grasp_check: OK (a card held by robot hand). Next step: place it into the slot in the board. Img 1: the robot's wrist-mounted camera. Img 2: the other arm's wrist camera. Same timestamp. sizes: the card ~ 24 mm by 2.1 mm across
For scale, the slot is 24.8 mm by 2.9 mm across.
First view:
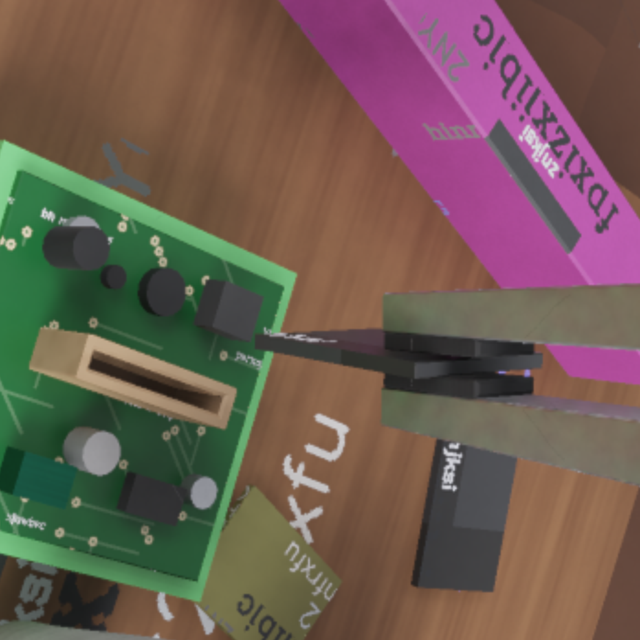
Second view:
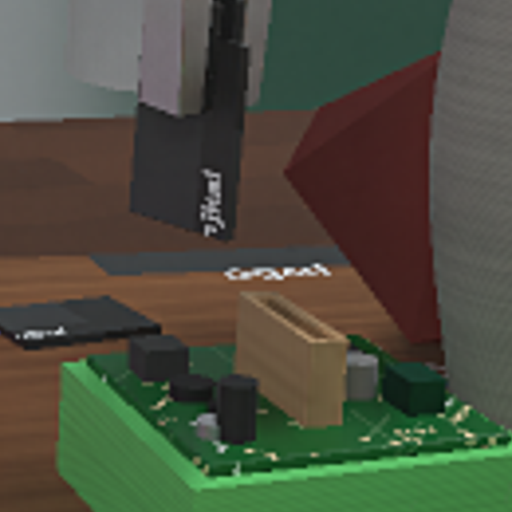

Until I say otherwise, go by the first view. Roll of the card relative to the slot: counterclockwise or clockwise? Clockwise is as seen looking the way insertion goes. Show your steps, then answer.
Across its leading end, its midline runs from [316, 345] to [317, 330]
Matched to the slot, that would run from [314, 344] to [319, 331]
So it's rolled about 20° counterclockwise
Answer: counterclockwise

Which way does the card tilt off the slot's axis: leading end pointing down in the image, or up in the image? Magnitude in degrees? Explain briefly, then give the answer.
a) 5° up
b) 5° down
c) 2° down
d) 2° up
Leading end at [316, 338]
30 mm back along its center line: [470, 363]
If it were straight, that would be at [469, 355]
The difference has a component of 7.7 px down in the image
At about 7.72 px/mm, that's 7.7 / 7.72 = 1.0 mm
Its tail end leans asin(1.0 / 30) = 2° that way, so its leading end points up in the image
Answer: d

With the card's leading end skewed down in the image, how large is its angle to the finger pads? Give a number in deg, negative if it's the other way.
-4

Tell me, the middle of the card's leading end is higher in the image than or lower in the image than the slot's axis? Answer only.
higher

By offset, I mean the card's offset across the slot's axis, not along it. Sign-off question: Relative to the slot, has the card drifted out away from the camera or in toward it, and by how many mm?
Out away from the camera, 19.2 mm

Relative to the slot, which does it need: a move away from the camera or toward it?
toward
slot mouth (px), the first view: [159, 383]
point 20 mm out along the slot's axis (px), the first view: [243, 399]
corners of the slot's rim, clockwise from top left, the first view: [95, 349], [225, 397], [219, 415], [89, 369]
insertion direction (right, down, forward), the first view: [-0.56, -0.12, 0.82]
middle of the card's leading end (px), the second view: [180, 226]
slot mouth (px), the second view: [291, 315]
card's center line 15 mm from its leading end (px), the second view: [187, 136]
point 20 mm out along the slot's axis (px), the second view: [300, 194]
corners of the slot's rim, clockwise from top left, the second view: [252, 294], [268, 293], [333, 337], [317, 338]
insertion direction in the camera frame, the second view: [-0.07, 0.99, 0.16]
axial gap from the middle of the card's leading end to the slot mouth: 11.2 mm
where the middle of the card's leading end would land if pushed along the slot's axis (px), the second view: [176, 291]
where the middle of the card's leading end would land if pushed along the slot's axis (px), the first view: [269, 332]

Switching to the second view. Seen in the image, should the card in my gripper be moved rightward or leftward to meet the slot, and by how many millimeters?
Rightward, 19.1 mm

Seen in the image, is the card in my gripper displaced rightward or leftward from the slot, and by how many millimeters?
Leftward, 19.1 mm
